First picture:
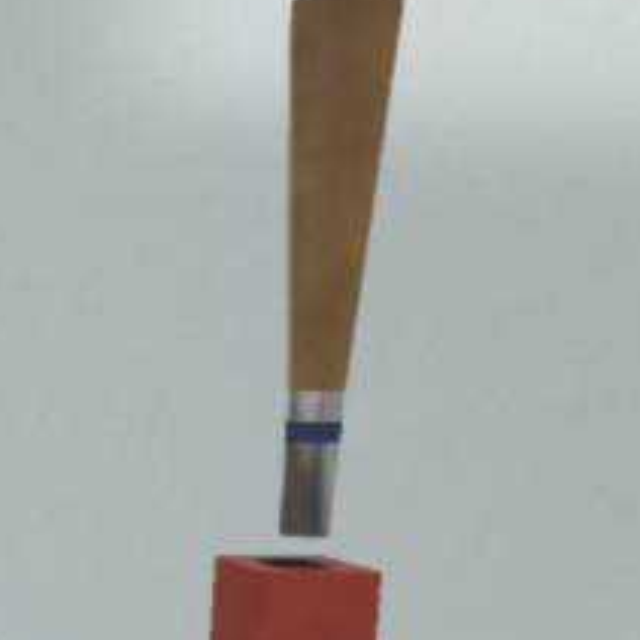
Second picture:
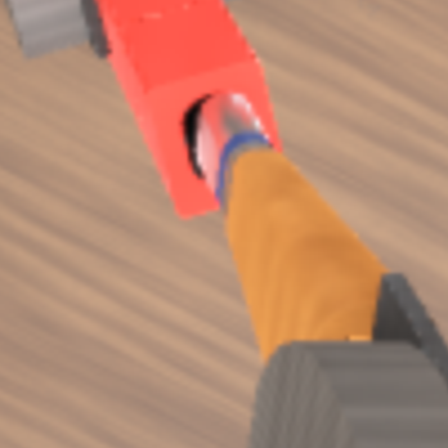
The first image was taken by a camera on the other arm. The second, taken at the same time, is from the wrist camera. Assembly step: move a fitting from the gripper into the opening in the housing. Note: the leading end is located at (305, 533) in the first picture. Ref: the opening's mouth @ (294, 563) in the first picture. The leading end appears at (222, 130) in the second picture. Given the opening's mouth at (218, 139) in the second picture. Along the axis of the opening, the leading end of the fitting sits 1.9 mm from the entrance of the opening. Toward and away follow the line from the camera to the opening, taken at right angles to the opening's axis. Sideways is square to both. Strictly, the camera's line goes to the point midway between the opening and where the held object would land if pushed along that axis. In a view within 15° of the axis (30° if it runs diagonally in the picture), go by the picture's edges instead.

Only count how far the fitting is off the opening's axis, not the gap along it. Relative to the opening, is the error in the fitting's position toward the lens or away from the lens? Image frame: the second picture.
Toward the lens

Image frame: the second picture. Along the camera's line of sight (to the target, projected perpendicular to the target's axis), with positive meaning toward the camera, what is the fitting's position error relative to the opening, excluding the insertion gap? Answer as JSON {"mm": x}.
{"mm": 1.5}

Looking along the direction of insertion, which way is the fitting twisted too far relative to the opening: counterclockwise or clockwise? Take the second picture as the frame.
clockwise

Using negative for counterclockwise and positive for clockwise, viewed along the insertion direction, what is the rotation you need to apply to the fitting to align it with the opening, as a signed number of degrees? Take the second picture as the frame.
-19°
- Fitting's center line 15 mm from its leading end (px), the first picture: (324, 270)
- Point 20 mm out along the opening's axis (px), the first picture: (320, 217)
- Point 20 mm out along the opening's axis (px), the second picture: (309, 315)
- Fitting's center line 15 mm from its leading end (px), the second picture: (289, 259)
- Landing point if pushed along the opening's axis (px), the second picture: (214, 116)
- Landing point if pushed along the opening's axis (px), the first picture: (302, 566)

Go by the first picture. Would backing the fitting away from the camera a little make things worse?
No
